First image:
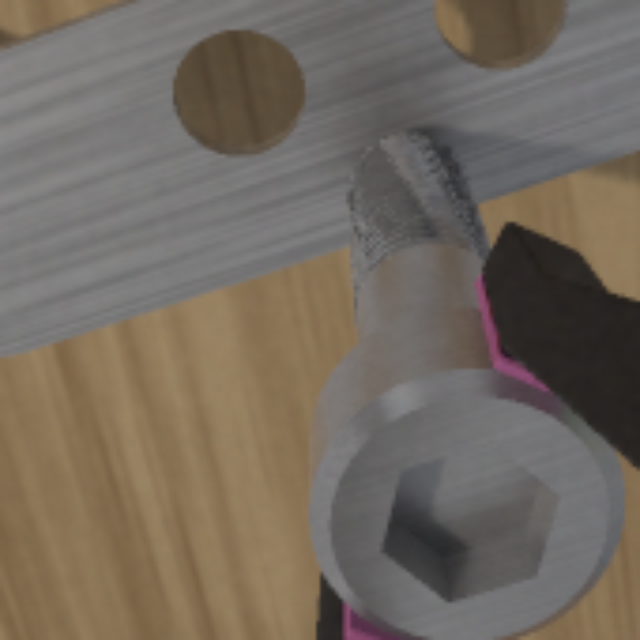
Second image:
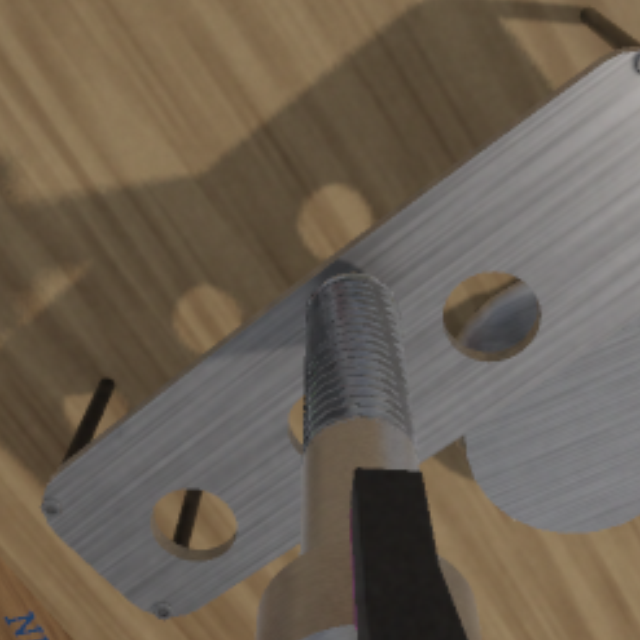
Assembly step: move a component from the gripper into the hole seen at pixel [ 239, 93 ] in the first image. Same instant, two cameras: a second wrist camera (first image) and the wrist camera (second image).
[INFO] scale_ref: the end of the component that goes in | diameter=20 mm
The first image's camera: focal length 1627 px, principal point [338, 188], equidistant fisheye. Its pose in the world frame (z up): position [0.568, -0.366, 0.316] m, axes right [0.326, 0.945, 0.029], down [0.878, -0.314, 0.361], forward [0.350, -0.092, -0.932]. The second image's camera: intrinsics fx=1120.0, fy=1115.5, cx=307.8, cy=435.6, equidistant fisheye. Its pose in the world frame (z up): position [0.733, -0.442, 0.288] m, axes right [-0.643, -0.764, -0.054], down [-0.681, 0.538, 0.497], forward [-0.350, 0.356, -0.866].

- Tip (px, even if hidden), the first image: [408, 190]
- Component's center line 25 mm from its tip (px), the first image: [417, 239]
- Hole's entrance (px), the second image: [491, 317]
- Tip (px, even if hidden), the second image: [352, 312]
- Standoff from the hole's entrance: 8 mm
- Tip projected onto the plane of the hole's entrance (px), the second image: [353, 298]
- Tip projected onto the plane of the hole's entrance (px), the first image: [404, 173]
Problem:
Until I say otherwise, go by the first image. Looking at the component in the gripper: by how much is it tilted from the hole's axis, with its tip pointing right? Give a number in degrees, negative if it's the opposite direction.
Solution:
+0.6
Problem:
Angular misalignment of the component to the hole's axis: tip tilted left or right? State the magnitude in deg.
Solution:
0.6° right
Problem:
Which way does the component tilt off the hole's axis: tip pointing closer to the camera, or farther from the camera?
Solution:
Farther
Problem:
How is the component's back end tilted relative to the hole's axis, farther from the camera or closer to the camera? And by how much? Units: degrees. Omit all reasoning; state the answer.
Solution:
4.7° closer
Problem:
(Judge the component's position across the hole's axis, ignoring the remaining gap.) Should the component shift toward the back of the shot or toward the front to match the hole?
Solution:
Toward the front
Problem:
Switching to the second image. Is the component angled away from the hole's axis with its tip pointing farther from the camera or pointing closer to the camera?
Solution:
Closer
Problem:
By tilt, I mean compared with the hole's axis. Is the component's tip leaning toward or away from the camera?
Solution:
It's leaning toward the camera.
